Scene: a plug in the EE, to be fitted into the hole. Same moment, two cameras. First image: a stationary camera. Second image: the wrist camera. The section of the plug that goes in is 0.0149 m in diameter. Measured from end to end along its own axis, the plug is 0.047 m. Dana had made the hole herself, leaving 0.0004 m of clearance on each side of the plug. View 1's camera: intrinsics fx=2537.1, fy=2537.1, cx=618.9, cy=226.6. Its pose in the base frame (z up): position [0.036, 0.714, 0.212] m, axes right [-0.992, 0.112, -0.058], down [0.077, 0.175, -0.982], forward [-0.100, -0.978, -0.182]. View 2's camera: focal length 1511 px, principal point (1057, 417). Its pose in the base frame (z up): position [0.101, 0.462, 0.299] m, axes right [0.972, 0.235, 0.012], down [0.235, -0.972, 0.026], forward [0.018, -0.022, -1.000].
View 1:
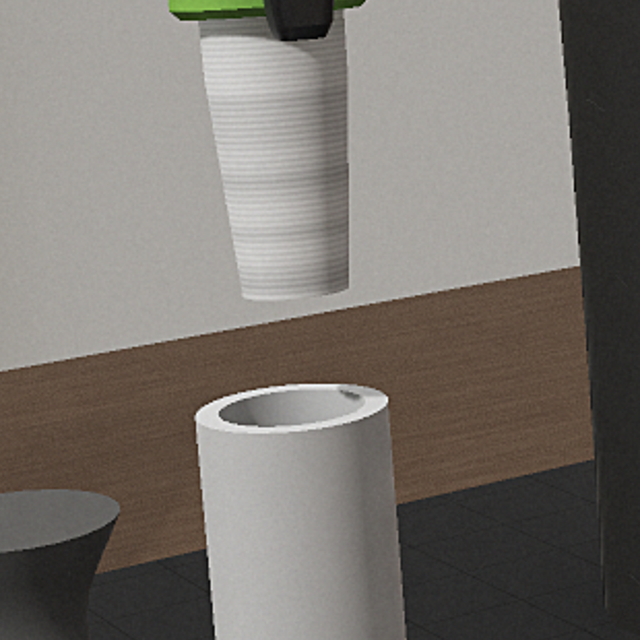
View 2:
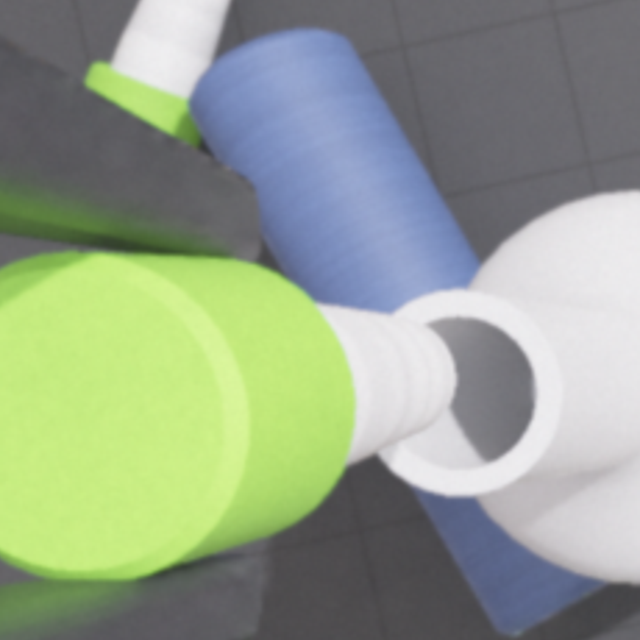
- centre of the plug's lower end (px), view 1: (296, 291)
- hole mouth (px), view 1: (292, 407)
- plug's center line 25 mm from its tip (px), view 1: (274, 56)
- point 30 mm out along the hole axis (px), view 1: (268, 132)
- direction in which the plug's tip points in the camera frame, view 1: [0.07, 0.99, 0.13]
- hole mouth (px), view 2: (460, 392)
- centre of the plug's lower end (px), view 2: (394, 377)
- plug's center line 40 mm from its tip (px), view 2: (135, 412)
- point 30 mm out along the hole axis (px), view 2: (319, 396)
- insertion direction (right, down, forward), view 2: [-0.01, -0.03, 1.00]
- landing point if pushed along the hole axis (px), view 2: (448, 377)
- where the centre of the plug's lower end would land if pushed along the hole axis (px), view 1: (306, 409)

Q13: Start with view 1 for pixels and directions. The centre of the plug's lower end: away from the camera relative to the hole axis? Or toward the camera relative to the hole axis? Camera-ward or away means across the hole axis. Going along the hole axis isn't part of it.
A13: toward

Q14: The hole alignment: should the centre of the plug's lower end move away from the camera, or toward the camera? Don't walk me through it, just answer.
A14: away

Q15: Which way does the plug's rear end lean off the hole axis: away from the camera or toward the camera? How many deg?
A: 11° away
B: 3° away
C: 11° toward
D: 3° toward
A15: B

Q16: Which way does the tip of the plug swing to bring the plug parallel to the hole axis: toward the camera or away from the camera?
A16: away
